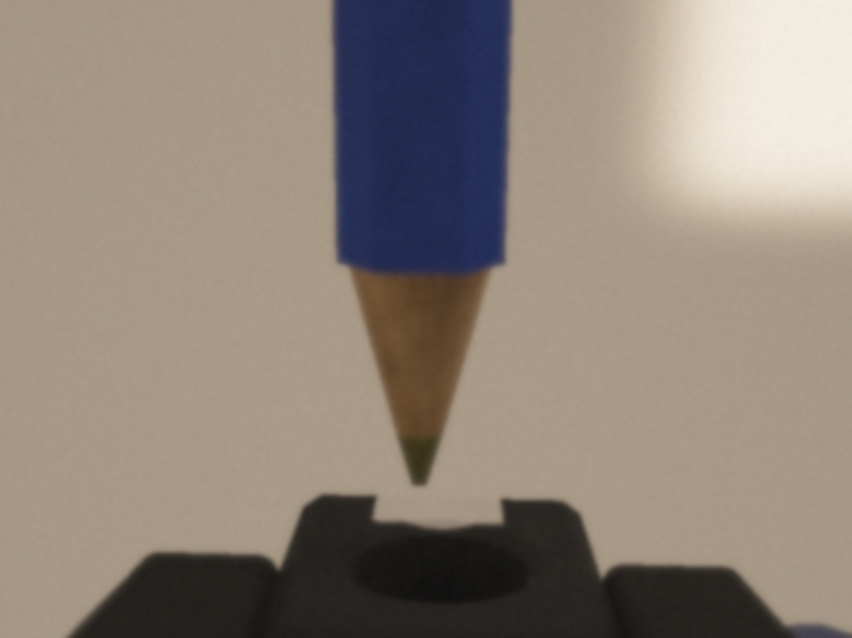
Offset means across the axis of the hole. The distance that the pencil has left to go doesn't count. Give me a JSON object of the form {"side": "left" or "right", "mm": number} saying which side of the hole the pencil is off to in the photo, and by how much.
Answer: {"side": "left", "mm": 1.5}
